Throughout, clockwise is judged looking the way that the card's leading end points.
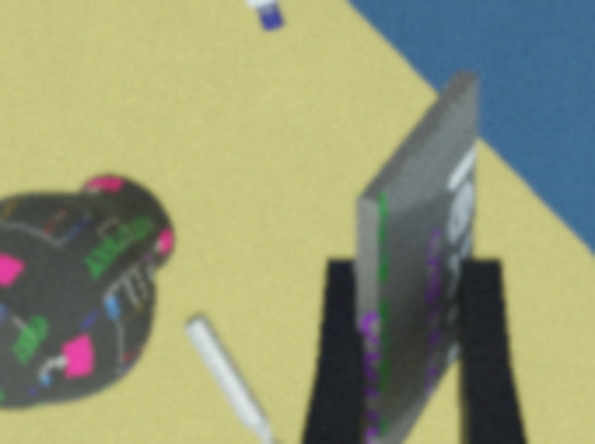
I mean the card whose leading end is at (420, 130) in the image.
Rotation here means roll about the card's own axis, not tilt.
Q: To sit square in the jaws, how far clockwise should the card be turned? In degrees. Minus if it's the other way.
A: 23
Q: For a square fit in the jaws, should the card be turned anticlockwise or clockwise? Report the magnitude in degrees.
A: clockwise, 23 deg
